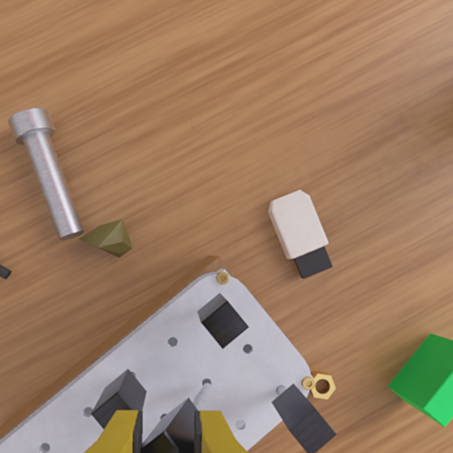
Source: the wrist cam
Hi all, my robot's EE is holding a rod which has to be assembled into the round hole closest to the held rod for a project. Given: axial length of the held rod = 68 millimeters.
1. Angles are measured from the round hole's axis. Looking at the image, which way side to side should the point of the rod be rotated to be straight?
Left
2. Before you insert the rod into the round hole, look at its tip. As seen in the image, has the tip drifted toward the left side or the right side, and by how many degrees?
The right side, 14 degrees
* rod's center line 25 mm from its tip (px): (194, 407)
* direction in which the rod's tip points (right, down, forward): [0.21, 0.03, 0.98]
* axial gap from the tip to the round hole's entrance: 6 mm
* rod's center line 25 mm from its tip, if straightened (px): (211, 408)
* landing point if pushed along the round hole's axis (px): (206, 383)
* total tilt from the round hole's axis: 15°
